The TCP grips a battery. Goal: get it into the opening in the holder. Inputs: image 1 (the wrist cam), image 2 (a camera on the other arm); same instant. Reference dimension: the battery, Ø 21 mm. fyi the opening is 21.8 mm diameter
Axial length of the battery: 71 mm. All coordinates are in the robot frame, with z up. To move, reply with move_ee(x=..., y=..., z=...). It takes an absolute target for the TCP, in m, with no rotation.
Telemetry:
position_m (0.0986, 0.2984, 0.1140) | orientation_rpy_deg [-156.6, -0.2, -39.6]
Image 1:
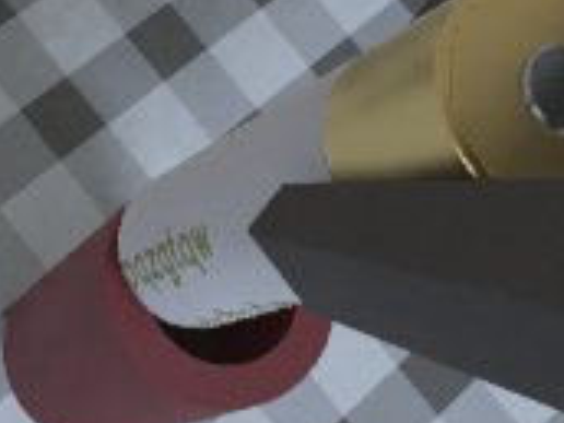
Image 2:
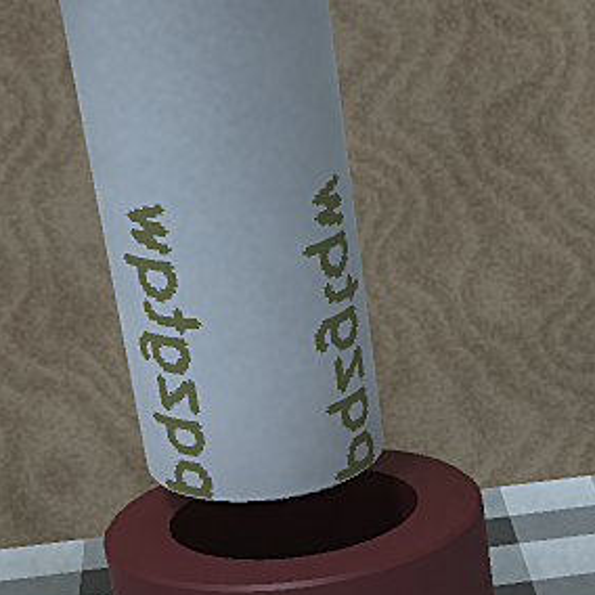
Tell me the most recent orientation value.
[-156.6, -0.2, -39.6]
